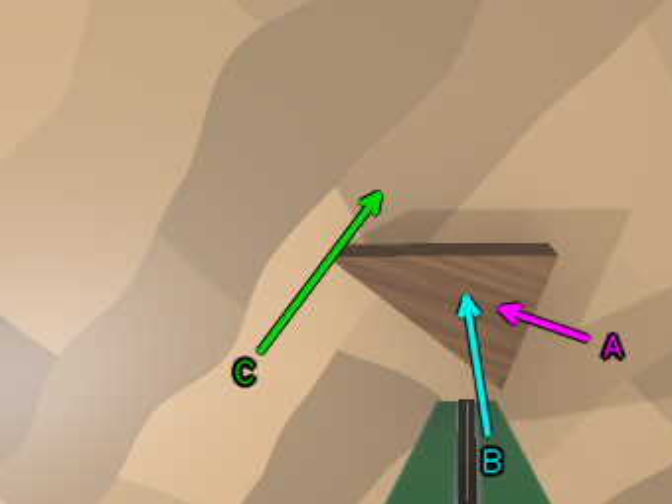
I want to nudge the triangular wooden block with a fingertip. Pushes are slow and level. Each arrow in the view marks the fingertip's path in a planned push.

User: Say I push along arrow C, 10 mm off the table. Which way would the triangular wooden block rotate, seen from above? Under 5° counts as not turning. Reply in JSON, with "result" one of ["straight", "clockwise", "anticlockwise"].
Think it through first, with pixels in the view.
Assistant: The push goes from [260, 351] to [378, 195].
In the view, it goes mostly up.
The center of mass is at [464, 294].
The push's line passes left of the center of mass.
Pushing up, left of the center of mass, turns it clockwise.
Answer: {"result": "clockwise"}
